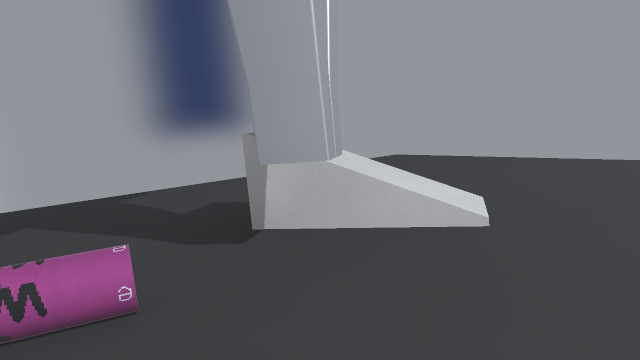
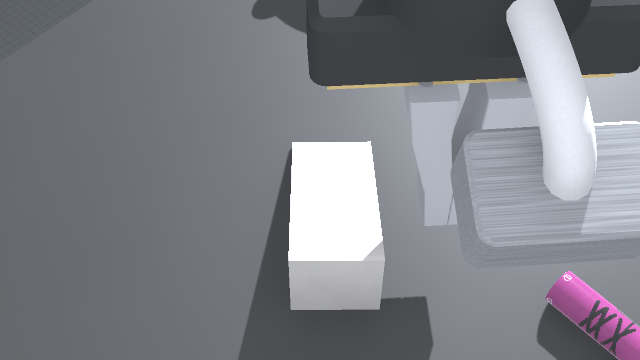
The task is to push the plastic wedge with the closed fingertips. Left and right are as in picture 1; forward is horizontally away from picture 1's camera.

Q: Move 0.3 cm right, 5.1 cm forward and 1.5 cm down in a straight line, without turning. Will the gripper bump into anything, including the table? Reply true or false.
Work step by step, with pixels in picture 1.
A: Path of the gripper's tip: (302, 159) to (316, 182)
Height above the table: 2.9 cm to 1.5 cm
After 1.9 cm, a finger hits the plastic wedge at (337, 164).
Answer: true
